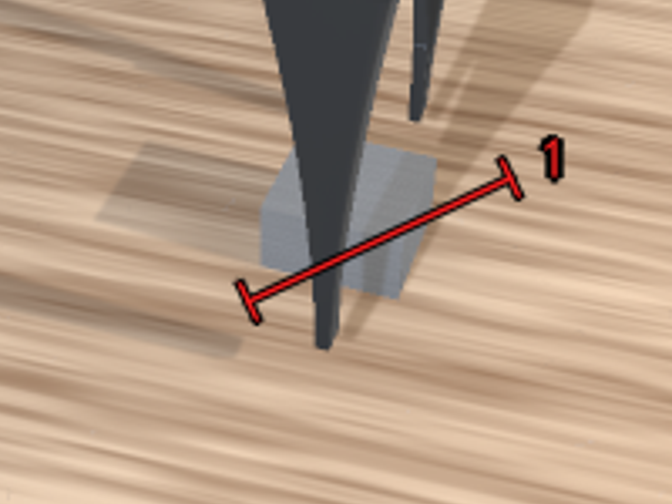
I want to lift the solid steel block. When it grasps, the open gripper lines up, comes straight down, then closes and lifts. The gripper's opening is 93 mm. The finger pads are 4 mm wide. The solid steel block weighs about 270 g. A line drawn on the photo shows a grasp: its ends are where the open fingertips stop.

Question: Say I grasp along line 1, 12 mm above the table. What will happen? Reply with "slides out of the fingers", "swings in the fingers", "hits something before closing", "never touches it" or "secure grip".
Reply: slides out of the fingers
